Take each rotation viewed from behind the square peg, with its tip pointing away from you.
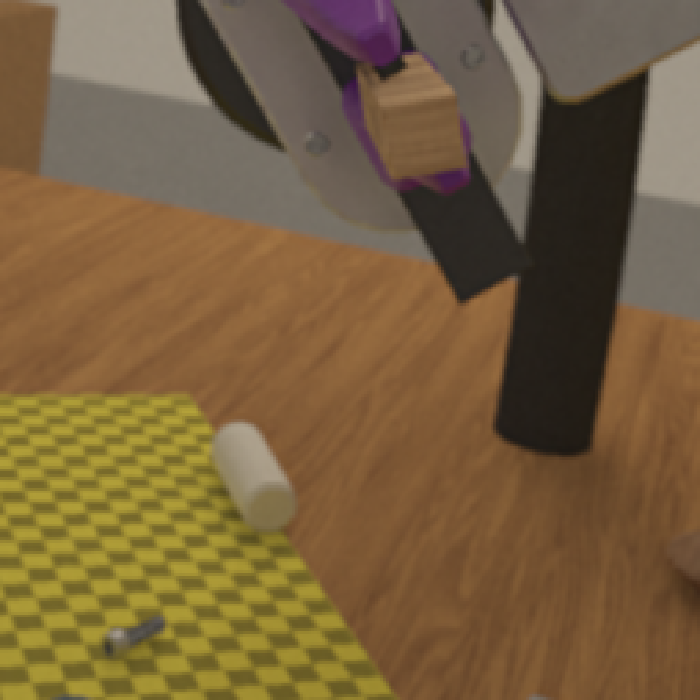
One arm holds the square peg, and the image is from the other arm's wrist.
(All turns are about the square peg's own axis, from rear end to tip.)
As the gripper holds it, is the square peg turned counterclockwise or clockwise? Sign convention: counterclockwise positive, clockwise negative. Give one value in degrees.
+20
